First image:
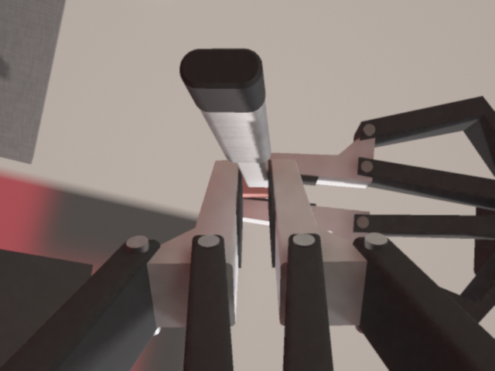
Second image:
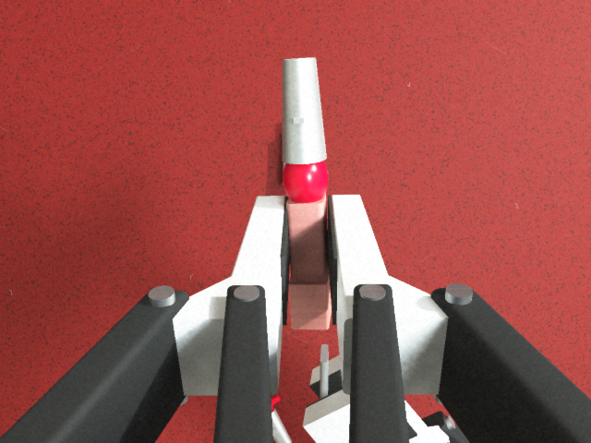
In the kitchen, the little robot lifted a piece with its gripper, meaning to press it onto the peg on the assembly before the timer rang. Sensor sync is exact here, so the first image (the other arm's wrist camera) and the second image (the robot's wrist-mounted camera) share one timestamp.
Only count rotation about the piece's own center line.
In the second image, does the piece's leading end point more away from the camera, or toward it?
away
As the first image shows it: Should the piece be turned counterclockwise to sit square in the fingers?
no
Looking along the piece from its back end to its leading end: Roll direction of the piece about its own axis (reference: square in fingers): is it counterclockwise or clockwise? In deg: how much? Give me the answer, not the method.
clockwise, 7°
